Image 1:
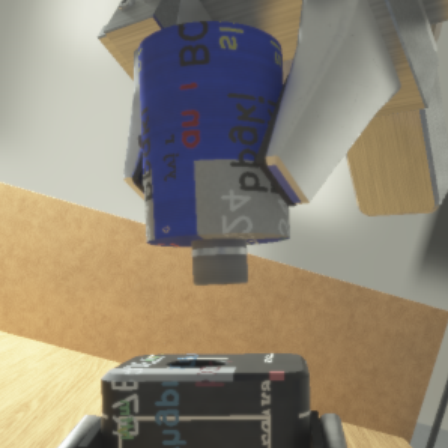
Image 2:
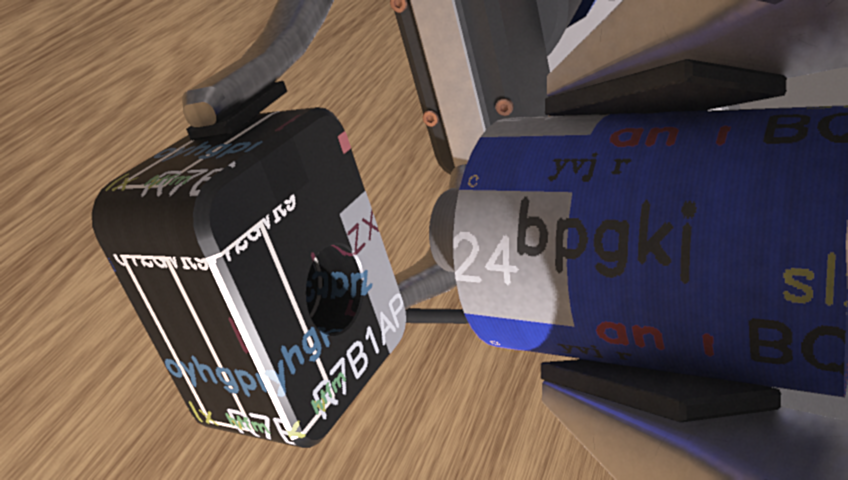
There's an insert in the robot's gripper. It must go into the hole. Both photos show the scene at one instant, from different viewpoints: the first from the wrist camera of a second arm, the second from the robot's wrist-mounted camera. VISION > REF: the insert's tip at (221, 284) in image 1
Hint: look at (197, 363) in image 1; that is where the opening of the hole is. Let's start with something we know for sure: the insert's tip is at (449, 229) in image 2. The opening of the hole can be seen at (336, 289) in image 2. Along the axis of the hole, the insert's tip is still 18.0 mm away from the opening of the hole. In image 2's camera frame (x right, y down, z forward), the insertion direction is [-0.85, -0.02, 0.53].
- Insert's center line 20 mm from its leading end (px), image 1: (216, 191)
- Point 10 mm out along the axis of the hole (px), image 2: (391, 292)
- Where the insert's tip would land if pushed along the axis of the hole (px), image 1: (222, 368)
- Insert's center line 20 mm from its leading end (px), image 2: (586, 237)
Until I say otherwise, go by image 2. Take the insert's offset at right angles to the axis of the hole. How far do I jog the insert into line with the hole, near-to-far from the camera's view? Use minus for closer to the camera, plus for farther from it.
-2 mm
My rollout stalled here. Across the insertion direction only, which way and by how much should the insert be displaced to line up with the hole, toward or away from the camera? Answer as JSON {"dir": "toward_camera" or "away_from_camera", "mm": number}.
{"dir": "toward_camera", "mm": 2}
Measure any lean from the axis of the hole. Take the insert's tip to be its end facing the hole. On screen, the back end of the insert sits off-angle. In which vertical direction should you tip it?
Up
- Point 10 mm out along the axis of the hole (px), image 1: (196, 319)
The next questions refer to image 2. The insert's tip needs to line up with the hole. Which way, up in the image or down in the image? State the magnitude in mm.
9 mm down
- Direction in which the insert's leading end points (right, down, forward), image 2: [-0.85, -0.05, 0.53]
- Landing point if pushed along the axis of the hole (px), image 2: (348, 228)
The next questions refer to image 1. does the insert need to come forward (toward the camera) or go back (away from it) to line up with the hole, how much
back, 8 mm
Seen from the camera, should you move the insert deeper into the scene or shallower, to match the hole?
Deeper
